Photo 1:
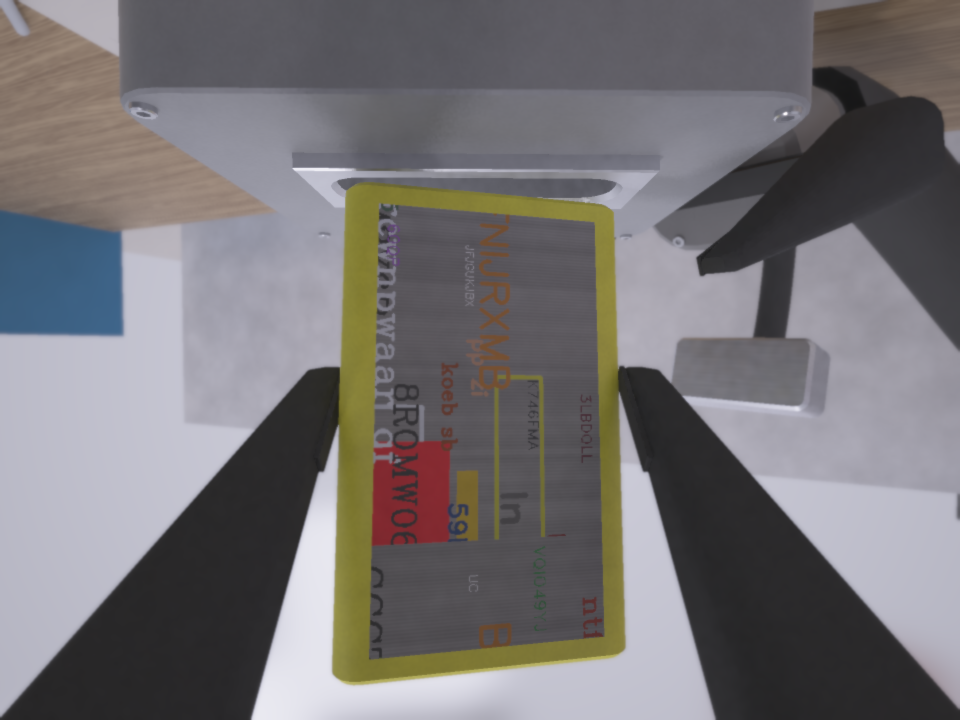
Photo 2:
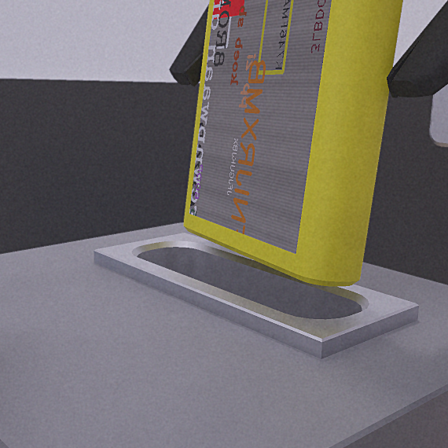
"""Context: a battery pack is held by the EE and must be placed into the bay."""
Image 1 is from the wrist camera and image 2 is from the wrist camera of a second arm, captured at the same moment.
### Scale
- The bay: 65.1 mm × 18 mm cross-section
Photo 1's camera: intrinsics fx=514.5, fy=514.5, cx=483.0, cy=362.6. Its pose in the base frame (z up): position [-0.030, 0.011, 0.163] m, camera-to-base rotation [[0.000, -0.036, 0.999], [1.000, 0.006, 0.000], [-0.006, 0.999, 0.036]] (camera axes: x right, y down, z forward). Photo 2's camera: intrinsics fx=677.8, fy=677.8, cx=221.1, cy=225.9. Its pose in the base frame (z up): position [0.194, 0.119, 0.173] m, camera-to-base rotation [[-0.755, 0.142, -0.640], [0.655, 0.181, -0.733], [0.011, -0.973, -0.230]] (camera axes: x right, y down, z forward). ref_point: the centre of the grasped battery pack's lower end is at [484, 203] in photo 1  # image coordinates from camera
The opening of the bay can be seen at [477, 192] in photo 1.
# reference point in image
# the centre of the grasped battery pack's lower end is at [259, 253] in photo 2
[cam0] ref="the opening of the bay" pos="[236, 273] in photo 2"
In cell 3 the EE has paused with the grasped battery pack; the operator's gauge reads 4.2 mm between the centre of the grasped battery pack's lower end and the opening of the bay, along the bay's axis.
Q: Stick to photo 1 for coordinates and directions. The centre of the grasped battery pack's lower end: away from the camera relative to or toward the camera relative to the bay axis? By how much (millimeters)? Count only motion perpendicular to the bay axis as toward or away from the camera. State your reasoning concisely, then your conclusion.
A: Photo 1: tip at [484, 203], bay at [477, 192]
Photo 2: tip at [259, 253], bay at [236, 273]
Let g be the gap along the axis, d the offset away from photo 1's camera, and s the offset to the right in photo 1
s ≈ 1.8 mm
In photo 1 it looks 2.5 mm out along the axis: 0.96 g + 0.28 d = 2.5
In photo 2 it looks 5.0 mm across the axis (right is positive): -0.74 d + 0.67 s = 5.0
Solving: g = 4.1 mm, d = -5.1 mm
So: 5.1 mm toward
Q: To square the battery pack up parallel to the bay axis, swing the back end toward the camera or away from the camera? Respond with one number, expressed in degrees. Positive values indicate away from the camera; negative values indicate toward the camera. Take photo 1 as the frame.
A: +8
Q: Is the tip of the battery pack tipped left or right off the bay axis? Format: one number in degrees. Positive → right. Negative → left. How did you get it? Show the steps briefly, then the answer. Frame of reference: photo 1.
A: Tip at [484, 203]
50 mm back along its center line: [484, 425]
If it were straight, that would be at [483, 422]
The difference has a component of 1.2 px right
At about 4.46 px/mm, that's 1.2 / 4.46 = 0.3 mm
Its back end leans asin(0.3 / 50) = 0° that way
So: 0
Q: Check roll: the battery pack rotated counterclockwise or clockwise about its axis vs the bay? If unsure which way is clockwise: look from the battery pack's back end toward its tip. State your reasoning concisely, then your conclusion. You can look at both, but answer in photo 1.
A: Across its tip, its midline runs from [352, 191] to [603, 214]
Matched to the bay, that would run from [356, 203] to [613, 203]
So it's rolled about 12° clockwise
So: clockwise
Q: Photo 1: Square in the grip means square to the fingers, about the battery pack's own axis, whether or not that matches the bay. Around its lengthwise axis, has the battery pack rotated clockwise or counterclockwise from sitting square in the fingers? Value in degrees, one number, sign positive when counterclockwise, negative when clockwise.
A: -12
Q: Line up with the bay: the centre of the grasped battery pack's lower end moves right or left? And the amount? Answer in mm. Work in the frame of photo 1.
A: 1.8 mm left
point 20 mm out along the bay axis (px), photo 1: [476, 276]
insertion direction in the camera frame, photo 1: [0.01, -1.00, -0.04]
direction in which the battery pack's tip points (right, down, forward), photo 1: [0.00, -0.99, 0.11]
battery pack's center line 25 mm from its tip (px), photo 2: [273, 144]
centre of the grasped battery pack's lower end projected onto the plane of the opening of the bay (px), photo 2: [258, 270]
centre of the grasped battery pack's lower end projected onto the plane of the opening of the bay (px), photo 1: [484, 185]
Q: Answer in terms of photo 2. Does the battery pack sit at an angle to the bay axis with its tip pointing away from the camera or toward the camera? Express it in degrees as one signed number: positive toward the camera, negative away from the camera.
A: +5
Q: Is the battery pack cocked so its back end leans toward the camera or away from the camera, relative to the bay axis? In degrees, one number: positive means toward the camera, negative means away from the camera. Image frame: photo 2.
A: -5
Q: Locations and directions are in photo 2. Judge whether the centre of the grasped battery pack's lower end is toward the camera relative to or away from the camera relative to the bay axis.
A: away
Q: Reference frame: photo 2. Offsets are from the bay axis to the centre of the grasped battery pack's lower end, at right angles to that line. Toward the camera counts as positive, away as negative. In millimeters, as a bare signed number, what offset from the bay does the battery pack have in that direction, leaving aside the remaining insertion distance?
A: -2.2
